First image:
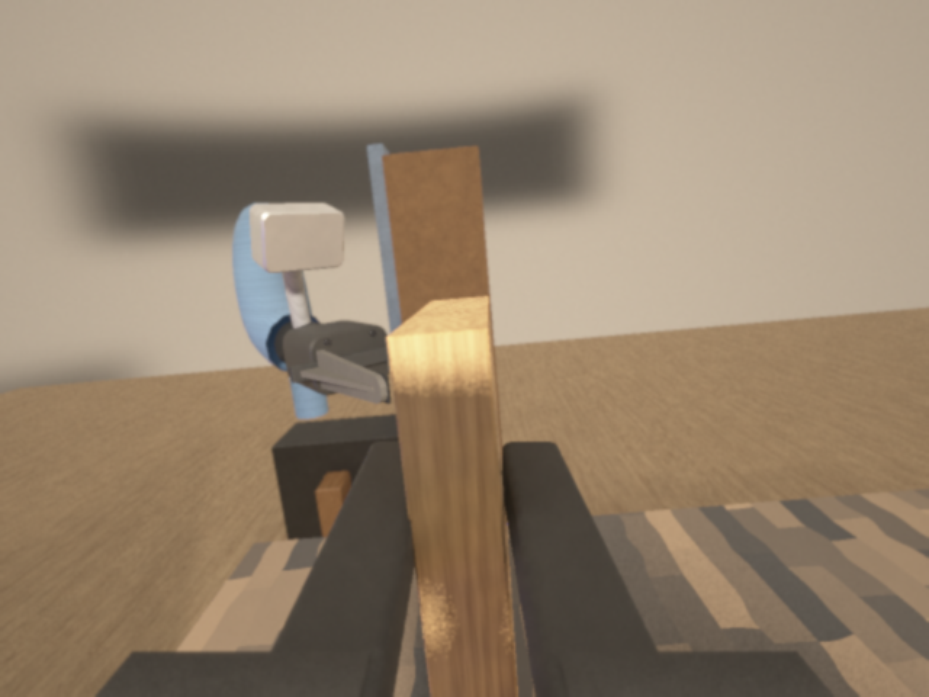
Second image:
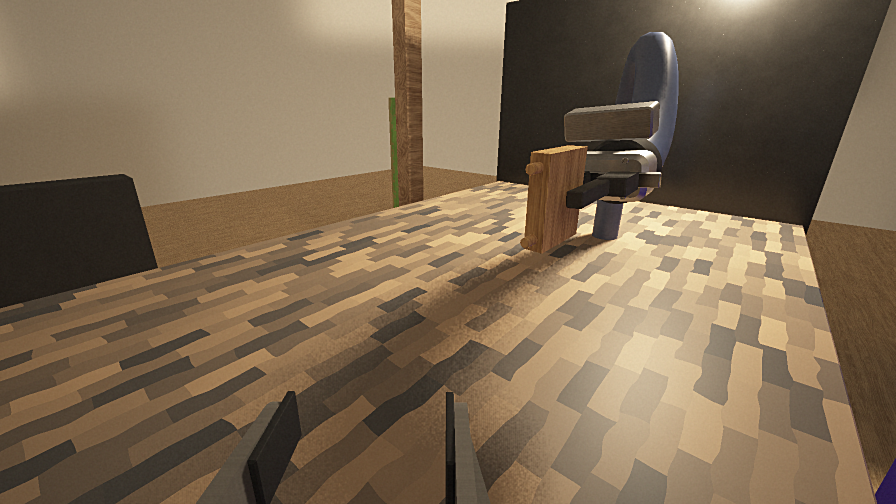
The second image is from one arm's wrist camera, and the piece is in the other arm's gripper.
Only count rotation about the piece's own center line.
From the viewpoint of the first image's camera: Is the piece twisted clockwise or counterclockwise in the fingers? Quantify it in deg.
counterclockwise, 5°
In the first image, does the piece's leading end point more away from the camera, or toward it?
away
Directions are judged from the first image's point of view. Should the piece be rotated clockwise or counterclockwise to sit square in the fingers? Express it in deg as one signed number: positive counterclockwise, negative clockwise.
-5
